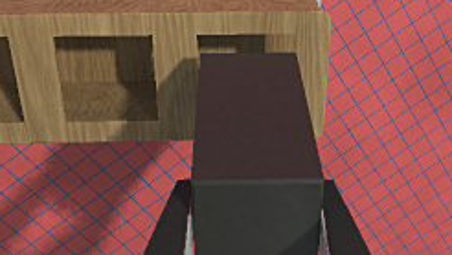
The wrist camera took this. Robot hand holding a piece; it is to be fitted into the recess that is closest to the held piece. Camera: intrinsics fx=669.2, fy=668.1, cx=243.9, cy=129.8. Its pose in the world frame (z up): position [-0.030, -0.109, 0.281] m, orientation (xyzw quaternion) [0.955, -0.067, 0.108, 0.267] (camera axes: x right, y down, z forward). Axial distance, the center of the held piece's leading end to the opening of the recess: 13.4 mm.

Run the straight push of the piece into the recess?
Yes. It's lined up and straight, so push it straight in.
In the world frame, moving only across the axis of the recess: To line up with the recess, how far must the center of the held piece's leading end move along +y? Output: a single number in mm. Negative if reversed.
0.1
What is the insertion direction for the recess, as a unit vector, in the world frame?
[0.22, -0.02, -0.98]
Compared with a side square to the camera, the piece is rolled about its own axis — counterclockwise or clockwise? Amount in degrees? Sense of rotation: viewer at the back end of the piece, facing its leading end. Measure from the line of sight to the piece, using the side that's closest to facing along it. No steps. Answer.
Clockwise, 3°
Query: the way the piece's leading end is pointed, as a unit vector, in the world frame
[0.22, -0.01, -0.98]
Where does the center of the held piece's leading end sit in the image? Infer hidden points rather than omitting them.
[247, 94]
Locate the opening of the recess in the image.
[245, 78]
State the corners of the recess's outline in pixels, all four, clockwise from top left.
[196, 34], [295, 33], [291, 119], [199, 120]
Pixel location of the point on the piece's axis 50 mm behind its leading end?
[252, 168]
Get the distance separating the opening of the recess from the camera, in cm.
26.6 cm
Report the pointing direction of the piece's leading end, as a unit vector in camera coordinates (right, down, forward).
[-0.03, -0.51, 0.86]
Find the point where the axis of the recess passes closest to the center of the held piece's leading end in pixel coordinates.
[246, 94]
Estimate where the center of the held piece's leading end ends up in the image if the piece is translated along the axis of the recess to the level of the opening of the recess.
[246, 78]
